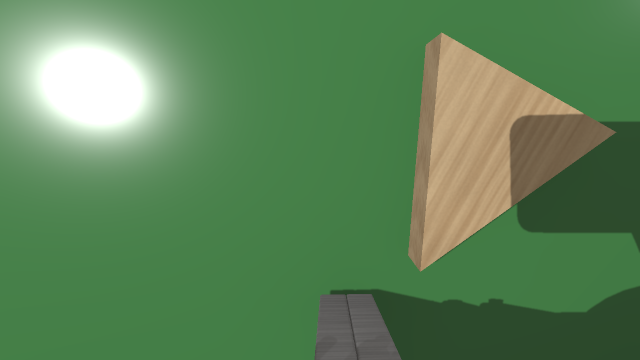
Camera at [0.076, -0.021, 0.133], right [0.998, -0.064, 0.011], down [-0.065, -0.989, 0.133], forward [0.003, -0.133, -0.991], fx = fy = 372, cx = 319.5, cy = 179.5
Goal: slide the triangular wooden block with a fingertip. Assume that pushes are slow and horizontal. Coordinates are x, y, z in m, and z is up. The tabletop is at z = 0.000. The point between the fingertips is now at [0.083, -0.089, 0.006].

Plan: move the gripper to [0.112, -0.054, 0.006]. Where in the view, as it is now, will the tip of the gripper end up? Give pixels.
[422, 218]

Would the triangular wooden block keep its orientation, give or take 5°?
No

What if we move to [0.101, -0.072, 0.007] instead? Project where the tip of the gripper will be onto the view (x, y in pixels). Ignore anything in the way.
[395, 269]
